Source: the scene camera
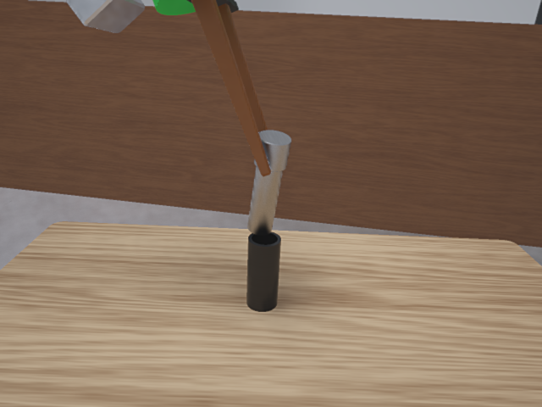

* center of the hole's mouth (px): (264, 238)
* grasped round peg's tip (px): (259, 227)
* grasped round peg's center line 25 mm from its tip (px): (264, 201)
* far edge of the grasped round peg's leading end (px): (260, 220)
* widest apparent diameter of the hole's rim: 26 px
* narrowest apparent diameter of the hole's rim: 12 px
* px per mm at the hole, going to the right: 1.3
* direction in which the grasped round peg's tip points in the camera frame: [-0.15, 0.82, 0.55]
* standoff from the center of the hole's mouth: 2.1 mm
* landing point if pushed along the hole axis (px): (259, 230)
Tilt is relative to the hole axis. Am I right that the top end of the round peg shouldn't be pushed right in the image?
Yes
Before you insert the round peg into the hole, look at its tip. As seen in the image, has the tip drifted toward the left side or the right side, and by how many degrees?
The left side, 6 degrees
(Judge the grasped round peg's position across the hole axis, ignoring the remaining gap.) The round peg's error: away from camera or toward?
Away from the camera.
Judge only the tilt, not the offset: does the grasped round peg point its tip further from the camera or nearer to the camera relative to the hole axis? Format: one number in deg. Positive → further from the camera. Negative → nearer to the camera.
10
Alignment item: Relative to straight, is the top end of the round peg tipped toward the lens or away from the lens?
The top end is tipped 10° toward the lens.
